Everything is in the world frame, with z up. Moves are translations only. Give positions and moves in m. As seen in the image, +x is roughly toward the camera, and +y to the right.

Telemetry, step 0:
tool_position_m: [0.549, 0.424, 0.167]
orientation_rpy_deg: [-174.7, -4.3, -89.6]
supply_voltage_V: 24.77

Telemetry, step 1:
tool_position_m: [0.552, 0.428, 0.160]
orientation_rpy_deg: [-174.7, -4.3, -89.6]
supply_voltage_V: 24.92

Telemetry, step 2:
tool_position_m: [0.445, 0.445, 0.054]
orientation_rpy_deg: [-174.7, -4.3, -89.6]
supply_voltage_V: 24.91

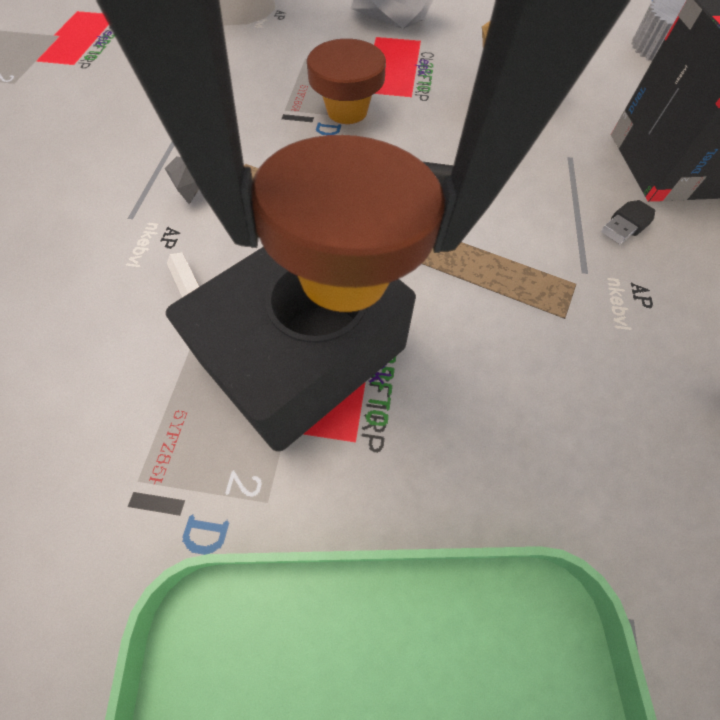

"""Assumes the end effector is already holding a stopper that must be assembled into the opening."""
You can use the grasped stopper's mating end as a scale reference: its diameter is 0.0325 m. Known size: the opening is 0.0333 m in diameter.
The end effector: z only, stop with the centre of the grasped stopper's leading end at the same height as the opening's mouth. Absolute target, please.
[0.445, 0.445, 0.028]
